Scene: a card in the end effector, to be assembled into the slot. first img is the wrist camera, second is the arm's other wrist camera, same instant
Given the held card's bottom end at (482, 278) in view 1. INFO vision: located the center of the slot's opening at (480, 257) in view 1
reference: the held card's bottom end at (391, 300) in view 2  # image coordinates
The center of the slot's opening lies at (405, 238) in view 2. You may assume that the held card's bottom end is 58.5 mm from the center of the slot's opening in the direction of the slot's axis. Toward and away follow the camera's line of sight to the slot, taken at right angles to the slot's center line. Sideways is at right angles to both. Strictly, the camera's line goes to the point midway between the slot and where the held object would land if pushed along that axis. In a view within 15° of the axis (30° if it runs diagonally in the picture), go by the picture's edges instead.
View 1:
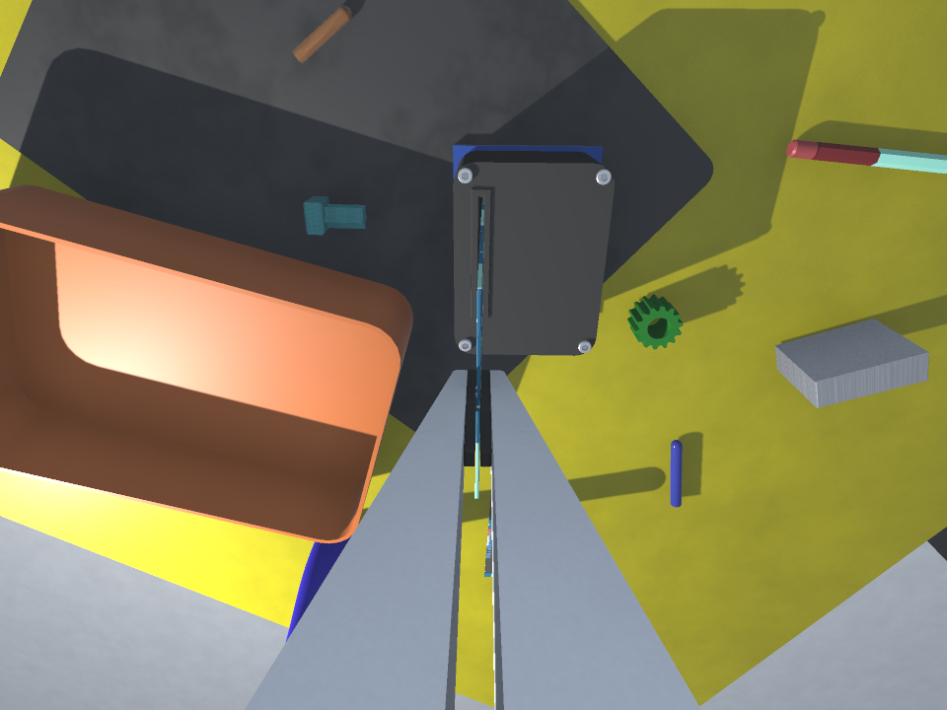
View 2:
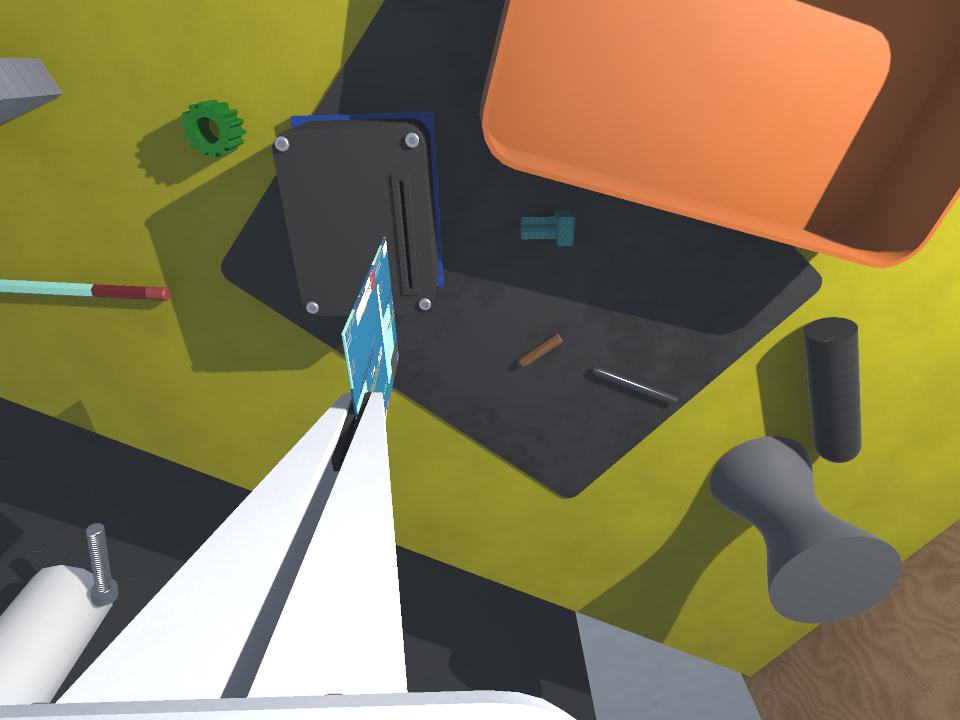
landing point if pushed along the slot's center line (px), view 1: (482, 237)
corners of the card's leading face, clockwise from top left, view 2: (383, 240), (386, 240), (398, 353), (396, 354)
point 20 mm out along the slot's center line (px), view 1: (480, 270)
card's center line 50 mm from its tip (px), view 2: (374, 358)
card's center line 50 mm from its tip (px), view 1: (480, 336)
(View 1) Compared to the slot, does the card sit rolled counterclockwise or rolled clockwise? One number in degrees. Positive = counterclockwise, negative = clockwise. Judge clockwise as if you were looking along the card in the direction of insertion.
0
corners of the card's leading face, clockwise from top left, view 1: (481, 207), (484, 207), (482, 342), (480, 342)
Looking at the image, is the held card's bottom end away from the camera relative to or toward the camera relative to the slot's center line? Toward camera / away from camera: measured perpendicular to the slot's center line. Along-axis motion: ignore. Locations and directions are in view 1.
toward
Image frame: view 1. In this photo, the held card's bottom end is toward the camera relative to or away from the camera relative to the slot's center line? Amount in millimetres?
toward, 9.3 mm
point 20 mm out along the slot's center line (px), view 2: (401, 250)
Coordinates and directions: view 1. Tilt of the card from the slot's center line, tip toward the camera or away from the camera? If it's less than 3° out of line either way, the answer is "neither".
neither
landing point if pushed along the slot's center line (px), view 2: (405, 256)
